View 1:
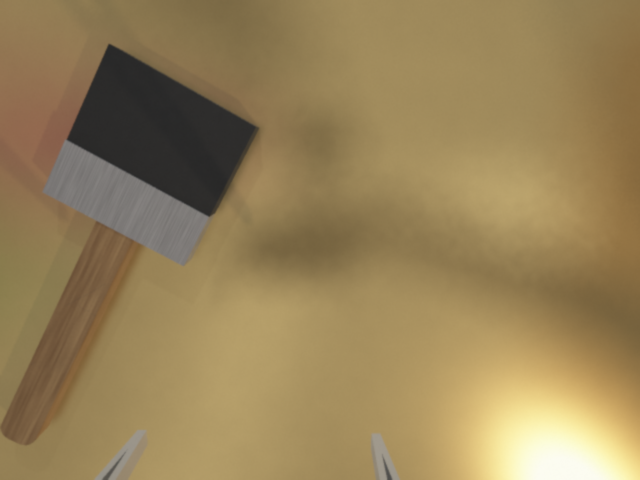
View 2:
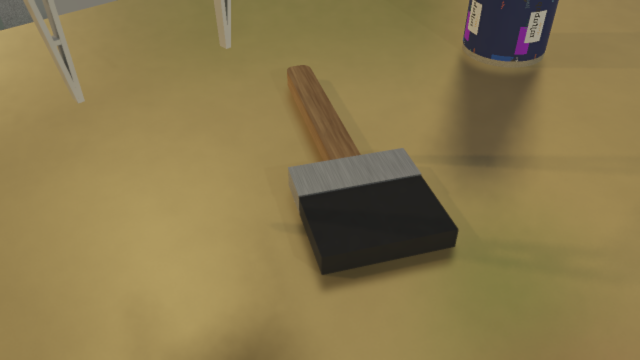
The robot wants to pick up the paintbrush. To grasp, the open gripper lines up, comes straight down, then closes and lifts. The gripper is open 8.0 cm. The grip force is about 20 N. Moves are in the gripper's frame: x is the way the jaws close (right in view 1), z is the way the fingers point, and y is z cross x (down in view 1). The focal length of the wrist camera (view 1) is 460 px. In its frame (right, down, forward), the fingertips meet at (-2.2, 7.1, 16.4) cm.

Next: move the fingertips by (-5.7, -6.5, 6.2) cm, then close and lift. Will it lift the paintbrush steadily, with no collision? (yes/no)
yes

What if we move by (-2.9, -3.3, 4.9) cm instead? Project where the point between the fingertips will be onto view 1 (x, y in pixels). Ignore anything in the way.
(207, 304)

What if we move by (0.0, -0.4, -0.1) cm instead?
(258, 430)

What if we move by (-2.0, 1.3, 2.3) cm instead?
(219, 432)

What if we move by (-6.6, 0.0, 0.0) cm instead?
(74, 436)
